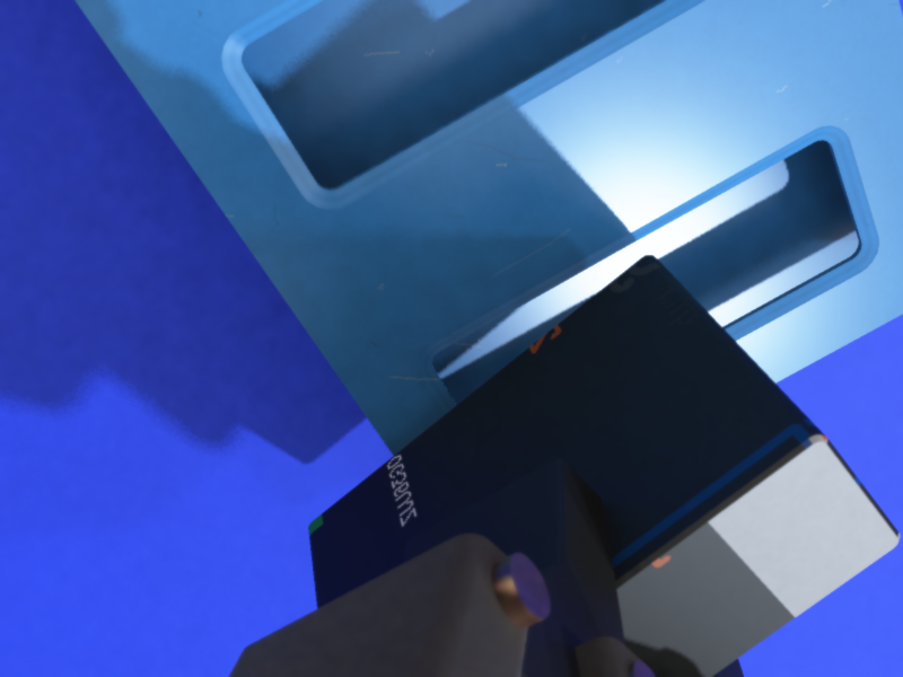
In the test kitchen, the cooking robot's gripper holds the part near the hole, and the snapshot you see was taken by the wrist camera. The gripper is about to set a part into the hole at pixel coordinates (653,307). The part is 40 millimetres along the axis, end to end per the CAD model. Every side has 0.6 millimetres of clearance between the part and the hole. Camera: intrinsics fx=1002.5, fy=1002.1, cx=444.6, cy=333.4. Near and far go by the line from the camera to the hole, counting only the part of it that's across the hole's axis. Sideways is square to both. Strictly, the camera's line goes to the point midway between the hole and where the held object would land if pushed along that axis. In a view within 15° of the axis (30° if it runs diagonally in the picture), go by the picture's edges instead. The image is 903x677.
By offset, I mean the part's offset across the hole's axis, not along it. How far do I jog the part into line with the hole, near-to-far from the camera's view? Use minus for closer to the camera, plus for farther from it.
-1.4 mm
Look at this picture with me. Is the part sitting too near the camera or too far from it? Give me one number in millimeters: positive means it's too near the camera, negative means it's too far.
-1.4 mm
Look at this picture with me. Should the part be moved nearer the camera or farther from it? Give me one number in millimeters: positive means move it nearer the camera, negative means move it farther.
+1.4 mm
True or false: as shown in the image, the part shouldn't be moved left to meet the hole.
True
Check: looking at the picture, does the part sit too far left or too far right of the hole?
Too far left
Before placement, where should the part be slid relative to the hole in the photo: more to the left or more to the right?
It should be slid more to the right.
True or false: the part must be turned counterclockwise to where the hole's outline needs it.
False
